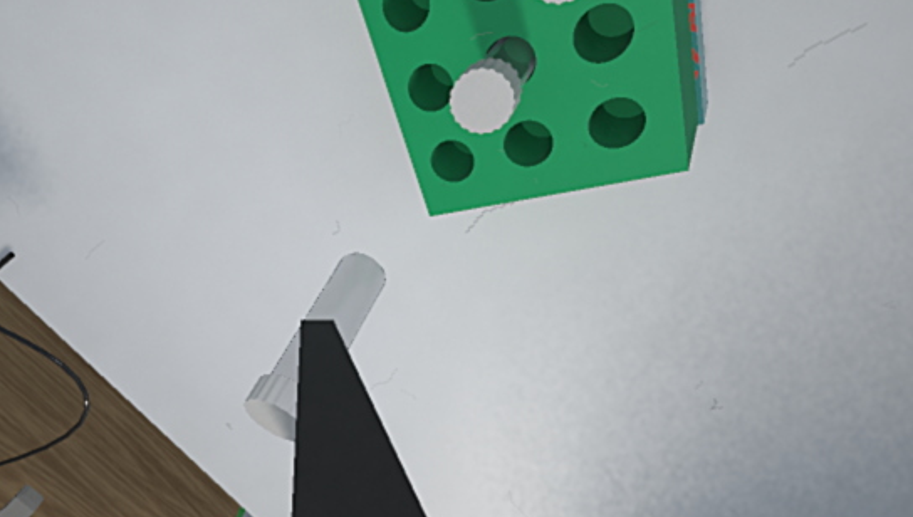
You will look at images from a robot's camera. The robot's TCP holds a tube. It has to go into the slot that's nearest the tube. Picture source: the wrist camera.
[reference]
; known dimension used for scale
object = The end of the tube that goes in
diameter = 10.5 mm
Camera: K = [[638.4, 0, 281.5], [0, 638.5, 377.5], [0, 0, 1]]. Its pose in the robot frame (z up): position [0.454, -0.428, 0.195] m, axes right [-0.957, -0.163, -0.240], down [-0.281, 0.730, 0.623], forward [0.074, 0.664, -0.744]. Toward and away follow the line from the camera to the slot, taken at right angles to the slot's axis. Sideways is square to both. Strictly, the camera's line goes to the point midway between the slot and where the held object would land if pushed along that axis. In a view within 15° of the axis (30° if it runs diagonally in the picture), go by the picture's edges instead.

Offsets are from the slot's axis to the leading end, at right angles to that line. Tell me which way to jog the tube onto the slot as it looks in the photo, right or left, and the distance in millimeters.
Right, 2 millimeters

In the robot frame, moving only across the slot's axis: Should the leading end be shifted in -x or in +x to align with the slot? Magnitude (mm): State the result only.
-x, 2 mm

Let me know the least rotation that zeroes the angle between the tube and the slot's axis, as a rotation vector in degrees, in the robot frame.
[12, 1, -3]

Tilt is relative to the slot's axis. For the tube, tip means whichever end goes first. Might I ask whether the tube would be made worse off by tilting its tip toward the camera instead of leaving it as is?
Yes

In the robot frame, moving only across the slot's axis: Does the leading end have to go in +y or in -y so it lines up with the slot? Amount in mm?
+y, 1 mm

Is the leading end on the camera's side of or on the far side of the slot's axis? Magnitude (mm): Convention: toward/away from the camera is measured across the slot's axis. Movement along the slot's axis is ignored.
0 mm

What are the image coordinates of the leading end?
(364, 270)

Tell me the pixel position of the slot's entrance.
(452, 161)

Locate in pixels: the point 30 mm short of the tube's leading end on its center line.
(297, 383)

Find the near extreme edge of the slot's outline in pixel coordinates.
(464, 144)

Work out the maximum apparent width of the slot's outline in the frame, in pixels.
44 px

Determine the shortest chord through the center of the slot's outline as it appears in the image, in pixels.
41 px

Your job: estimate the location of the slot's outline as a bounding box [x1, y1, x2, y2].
[430, 140, 474, 182]

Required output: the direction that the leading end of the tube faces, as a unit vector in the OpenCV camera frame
[0.47, -0.77, 0.43]

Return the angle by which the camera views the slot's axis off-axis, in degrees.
30.1°

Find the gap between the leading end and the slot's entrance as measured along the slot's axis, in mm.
53 mm

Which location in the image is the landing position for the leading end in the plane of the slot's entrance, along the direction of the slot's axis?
(446, 155)

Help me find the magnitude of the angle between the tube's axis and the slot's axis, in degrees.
12.1°
